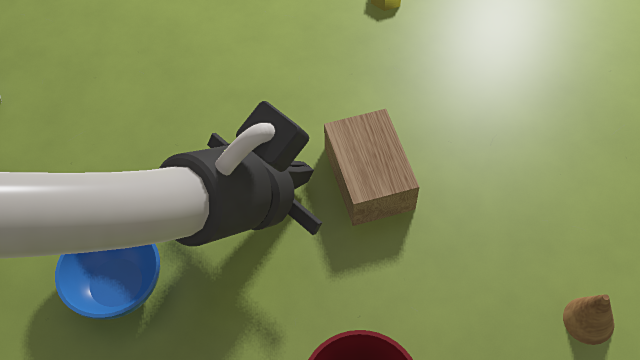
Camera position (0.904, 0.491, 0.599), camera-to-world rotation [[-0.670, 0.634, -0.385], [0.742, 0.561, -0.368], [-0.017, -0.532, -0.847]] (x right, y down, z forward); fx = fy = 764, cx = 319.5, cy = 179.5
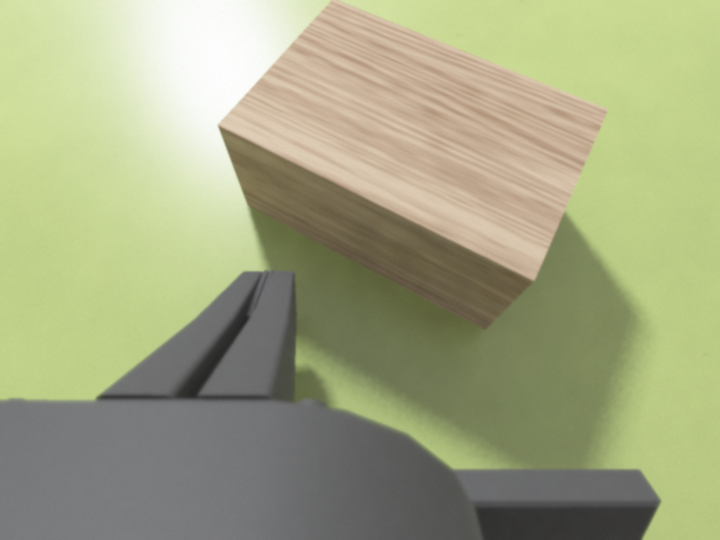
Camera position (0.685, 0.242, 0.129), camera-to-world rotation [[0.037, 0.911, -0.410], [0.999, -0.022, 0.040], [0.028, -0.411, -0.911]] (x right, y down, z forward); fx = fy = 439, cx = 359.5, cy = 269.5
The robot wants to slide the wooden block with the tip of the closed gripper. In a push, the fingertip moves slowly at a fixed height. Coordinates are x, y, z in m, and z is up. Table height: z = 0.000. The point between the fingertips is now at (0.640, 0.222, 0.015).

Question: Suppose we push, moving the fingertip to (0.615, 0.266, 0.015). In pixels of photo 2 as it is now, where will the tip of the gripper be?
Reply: (418, 209)

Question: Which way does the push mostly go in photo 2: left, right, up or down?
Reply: right

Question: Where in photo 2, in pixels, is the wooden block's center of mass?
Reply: (408, 162)

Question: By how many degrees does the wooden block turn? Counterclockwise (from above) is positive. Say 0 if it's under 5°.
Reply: 24

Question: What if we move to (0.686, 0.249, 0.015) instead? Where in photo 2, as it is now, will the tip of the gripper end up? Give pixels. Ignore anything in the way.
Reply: (377, 469)

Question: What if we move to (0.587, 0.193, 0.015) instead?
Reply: (188, 141)
